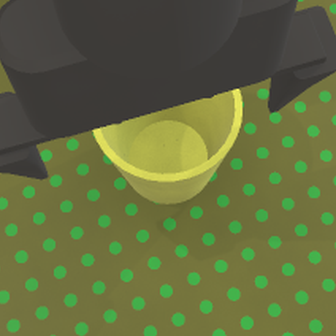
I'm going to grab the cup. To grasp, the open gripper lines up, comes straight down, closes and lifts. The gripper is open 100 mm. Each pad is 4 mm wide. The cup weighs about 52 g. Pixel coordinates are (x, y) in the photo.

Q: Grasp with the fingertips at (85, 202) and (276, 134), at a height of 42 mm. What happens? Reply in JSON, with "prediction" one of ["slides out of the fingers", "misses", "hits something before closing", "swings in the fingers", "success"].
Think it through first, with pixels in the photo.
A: Way in: clear.
The fingers overlap it by 39 mm from their tips.
Width at the pads: 64 mm
Once gripped, the pads press on it about 20° from head-on.
Weight: about 52 g
Center of mass: (167, 137), 19 mm horizontally from the middle of where it's gripped
The pads can hold that.
Answer: {"prediction": "success"}
